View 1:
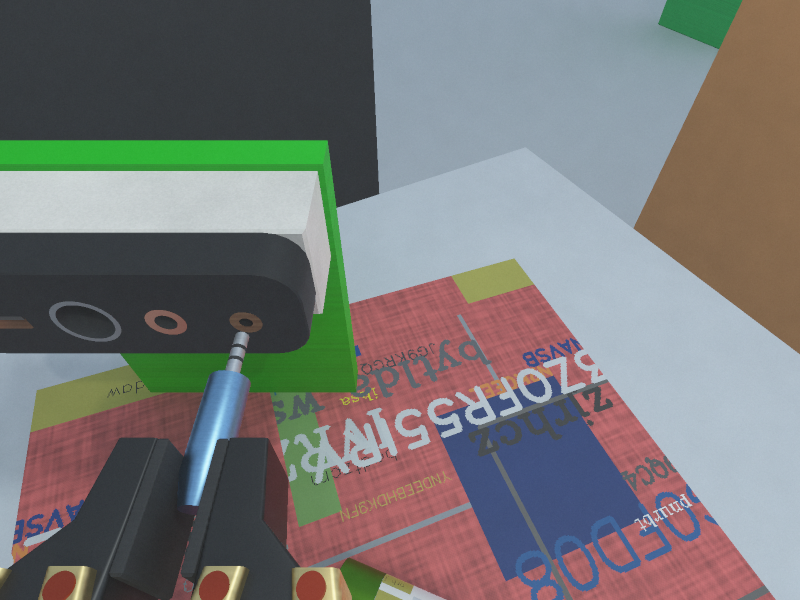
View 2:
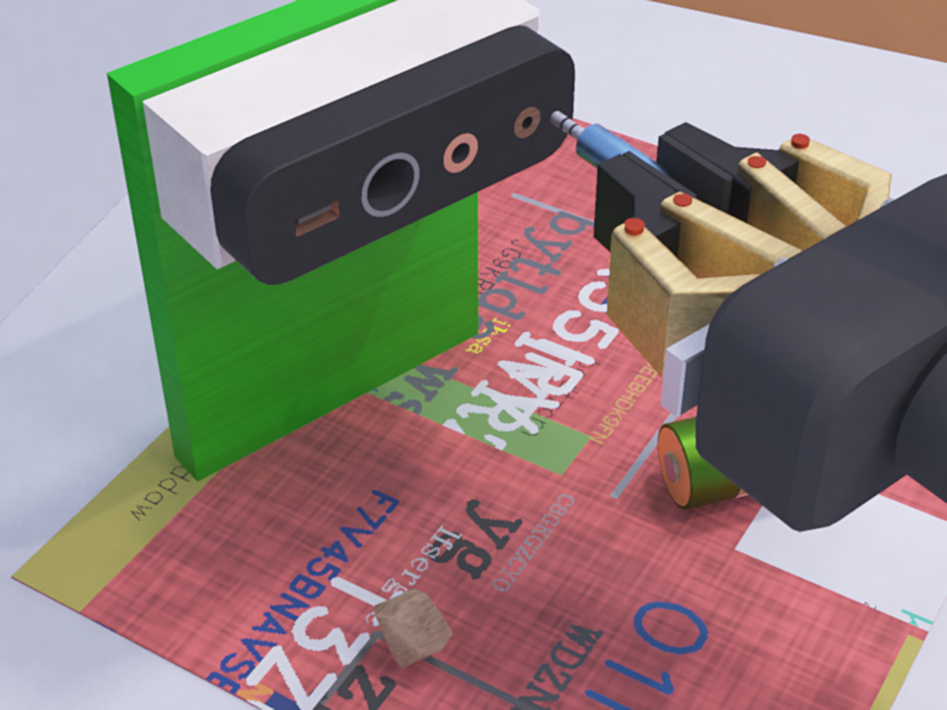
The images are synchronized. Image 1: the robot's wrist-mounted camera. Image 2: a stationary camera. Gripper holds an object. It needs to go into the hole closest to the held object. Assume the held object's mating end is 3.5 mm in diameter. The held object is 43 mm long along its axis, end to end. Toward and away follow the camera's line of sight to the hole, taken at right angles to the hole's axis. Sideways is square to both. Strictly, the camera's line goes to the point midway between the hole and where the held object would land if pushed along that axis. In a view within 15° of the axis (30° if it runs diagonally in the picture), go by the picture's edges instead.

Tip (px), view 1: (242, 334)
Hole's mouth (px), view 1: (246, 322)
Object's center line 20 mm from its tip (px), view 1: (223, 403)
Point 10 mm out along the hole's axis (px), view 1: (237, 352)
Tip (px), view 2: (554, 116)
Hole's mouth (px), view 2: (527, 122)
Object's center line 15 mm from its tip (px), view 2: (592, 142)
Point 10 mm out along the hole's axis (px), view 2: (551, 139)
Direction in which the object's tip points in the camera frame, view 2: [-0.62, -0.53, 0.58]
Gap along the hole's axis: 8.1 mm
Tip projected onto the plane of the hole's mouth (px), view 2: (534, 103)
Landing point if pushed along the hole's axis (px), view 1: (249, 310)

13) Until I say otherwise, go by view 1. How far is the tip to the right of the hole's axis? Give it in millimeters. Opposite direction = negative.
0.0

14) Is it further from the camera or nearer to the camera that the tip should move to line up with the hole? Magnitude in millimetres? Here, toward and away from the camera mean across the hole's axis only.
Further, 5.6 mm

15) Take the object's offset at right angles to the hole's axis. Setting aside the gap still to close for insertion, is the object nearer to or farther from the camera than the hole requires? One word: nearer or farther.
nearer
